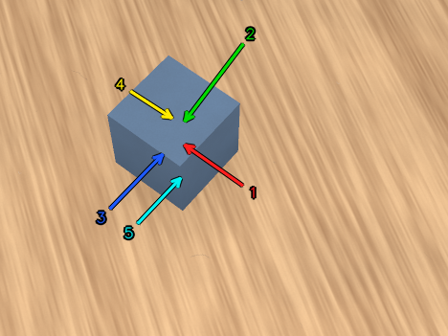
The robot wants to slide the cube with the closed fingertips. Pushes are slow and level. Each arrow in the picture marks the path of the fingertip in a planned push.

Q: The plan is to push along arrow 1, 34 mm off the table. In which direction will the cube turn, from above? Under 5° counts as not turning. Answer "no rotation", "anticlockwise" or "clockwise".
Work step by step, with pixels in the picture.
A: The push goes from [242, 185] to [185, 145].
In the picture, it goes mostly left.
The center of mass is at [175, 133]. Projected to the push's height, it's at [175, 125].
The push's line passes below the center of mass.
Pushing left, below the center of mass, turns it clockwise.
Answer: clockwise
